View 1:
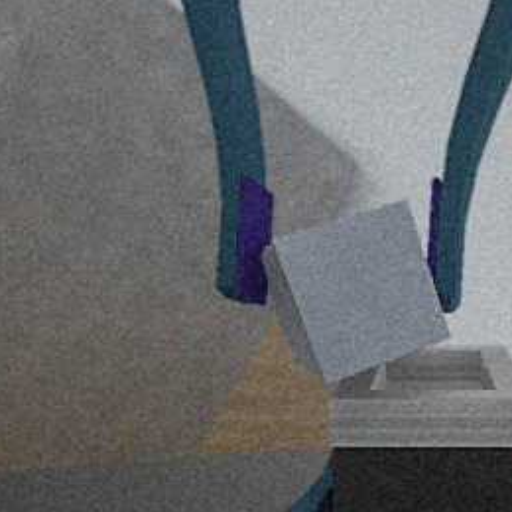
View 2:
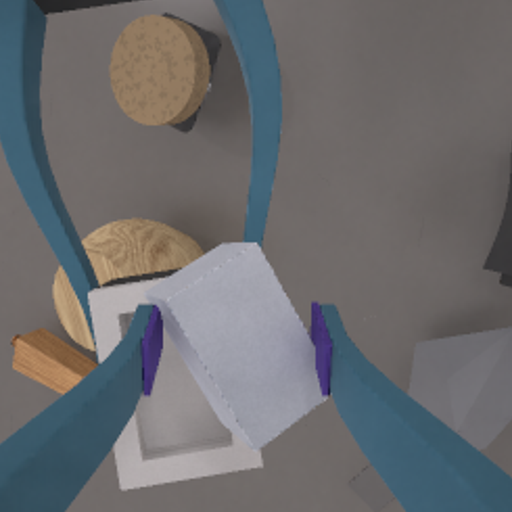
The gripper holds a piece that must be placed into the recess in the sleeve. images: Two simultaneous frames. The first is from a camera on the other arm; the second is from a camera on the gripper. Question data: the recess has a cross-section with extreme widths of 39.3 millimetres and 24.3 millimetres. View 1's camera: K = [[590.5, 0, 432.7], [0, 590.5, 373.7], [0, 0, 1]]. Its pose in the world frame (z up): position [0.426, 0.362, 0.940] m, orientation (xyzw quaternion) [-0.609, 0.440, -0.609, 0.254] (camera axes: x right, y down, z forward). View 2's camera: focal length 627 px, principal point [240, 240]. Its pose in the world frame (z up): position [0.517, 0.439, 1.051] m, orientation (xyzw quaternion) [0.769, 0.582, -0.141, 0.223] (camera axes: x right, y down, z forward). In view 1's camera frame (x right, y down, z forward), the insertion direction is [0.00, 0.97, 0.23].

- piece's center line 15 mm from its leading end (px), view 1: [339, 282]
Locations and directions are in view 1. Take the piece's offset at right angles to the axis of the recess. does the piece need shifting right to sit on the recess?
yes
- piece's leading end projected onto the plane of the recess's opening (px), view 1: [365, 379]
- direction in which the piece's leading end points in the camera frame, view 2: [-0.33, 0.01, 0.94]
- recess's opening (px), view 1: [433, 367]
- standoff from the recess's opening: 5.5 mm
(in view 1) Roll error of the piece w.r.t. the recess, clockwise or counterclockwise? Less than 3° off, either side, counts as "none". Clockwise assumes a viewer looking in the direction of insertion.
counterclockwise
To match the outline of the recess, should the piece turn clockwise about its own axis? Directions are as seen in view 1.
yes
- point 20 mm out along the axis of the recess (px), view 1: [433, 277]
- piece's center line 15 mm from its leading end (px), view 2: [241, 340]
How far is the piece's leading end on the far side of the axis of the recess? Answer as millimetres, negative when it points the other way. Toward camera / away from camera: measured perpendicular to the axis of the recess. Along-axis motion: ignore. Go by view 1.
-10.8
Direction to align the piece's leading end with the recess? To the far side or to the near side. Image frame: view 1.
far side
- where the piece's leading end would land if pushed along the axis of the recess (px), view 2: [221, 328]
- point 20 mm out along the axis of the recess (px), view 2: [169, 403]
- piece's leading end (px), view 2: [221, 332]
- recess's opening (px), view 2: [175, 380]
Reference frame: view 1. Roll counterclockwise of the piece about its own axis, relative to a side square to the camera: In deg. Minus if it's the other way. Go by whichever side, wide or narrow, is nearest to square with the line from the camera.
+12
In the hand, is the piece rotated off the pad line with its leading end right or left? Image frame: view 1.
right
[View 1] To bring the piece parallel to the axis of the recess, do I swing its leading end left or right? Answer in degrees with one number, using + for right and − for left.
-18
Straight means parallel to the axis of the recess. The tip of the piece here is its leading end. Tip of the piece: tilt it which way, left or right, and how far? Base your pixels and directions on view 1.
18° to the left
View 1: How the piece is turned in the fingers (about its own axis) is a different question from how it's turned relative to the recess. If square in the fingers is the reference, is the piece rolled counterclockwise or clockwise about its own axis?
counterclockwise
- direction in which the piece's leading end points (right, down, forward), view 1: [0.30, 0.93, 0.22]
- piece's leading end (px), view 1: [364, 353]
